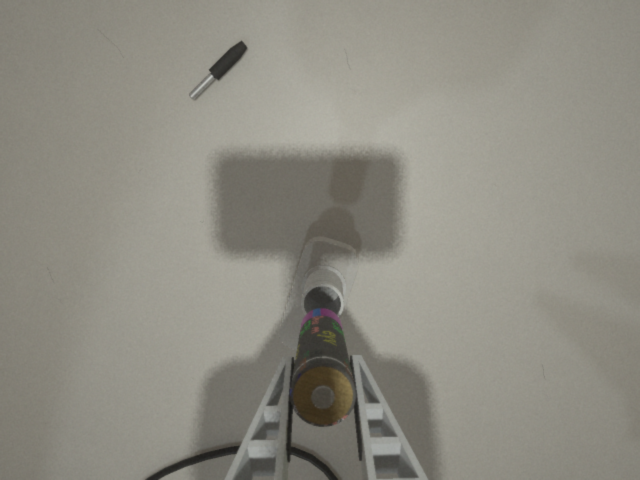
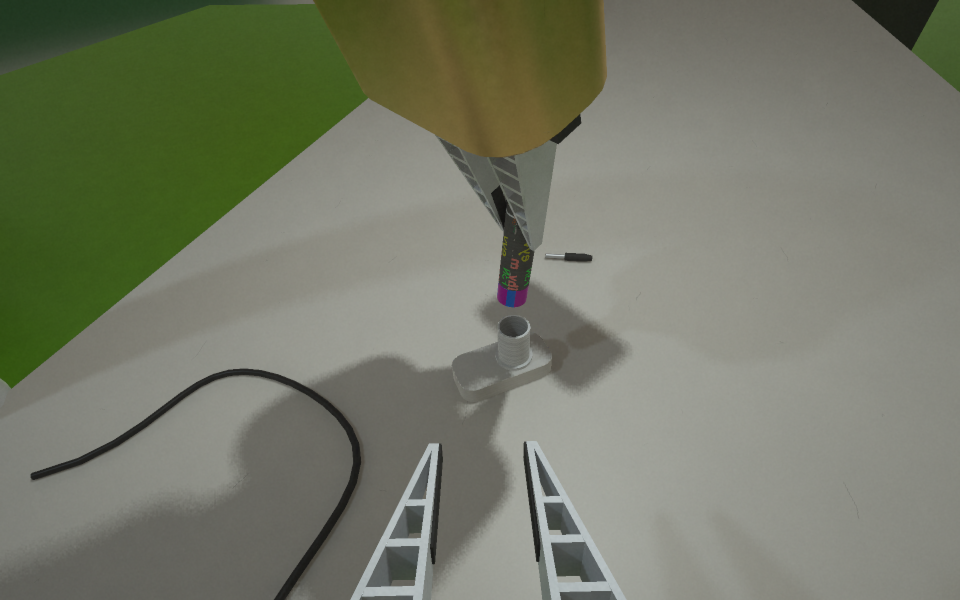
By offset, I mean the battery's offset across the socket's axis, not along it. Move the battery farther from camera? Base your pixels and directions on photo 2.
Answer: Yes
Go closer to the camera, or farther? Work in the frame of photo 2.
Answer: Farther.
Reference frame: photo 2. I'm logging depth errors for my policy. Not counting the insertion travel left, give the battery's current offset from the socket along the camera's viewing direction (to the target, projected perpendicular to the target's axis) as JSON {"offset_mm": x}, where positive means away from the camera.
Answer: {"offset_mm": -1}
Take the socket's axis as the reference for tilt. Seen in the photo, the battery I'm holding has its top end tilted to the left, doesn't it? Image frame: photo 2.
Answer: No
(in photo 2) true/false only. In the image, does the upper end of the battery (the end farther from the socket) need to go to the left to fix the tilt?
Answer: true
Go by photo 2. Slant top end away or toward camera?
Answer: toward
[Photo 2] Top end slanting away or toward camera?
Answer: away
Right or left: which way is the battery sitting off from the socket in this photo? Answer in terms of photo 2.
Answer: left
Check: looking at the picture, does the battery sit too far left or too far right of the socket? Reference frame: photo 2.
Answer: Too far left
